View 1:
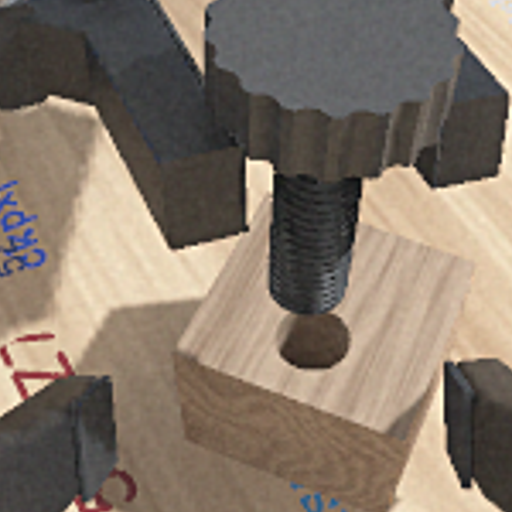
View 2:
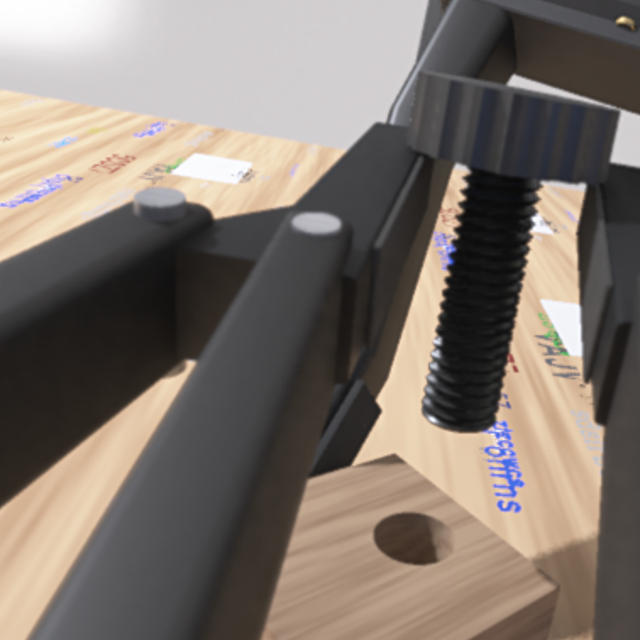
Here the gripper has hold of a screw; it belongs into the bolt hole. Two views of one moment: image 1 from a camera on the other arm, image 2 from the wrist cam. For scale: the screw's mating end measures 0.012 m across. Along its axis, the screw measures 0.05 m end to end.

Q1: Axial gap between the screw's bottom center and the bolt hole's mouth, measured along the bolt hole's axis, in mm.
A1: 20 mm
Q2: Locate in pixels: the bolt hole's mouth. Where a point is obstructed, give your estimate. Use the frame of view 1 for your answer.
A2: (312,338)
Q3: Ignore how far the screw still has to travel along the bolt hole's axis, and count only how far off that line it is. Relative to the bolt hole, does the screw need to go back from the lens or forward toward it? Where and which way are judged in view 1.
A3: Back from the lens, 4 mm.
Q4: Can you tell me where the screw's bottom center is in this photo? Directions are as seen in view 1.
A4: (307,285)
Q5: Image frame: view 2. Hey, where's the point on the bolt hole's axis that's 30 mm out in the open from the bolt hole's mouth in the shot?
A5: (450,359)
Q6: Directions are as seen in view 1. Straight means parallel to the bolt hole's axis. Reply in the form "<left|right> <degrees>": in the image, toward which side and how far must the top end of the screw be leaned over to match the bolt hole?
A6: left 2
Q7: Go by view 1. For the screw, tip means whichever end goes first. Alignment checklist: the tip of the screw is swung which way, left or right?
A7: left
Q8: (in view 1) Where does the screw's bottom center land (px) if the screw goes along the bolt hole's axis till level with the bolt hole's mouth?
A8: (302,357)
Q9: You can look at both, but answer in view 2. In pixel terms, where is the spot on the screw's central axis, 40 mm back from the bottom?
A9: (507,159)
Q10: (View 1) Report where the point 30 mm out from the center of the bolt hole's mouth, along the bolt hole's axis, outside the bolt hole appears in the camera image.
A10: (320,221)
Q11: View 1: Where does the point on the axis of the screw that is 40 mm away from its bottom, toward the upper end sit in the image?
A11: (327,89)
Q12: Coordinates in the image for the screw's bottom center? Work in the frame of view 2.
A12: (458,416)
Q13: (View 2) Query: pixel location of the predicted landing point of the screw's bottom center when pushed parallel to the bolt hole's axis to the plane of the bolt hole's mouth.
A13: (435,529)
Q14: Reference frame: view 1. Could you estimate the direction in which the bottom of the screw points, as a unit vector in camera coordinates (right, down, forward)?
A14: [-0.03, 0.50, 0.87]
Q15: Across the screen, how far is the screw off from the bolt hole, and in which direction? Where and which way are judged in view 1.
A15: 1 mm to the left
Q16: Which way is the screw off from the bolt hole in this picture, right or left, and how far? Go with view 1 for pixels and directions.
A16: Left, 1 mm
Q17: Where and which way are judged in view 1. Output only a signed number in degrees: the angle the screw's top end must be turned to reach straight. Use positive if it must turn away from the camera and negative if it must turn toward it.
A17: 2
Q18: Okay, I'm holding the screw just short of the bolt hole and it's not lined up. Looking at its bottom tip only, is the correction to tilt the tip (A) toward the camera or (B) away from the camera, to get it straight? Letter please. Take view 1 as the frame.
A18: A
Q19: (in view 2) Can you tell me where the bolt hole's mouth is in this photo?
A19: (414,537)
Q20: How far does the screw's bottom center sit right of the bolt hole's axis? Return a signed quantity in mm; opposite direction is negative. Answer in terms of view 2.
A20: 3
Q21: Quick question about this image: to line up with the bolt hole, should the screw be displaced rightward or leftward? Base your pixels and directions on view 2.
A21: It should be displaced leftward.
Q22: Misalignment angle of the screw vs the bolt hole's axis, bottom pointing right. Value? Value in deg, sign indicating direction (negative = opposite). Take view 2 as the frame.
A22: 1
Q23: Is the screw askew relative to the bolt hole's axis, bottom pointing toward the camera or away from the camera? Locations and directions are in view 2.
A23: Toward
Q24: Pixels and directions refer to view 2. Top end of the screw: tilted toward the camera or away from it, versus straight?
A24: Away
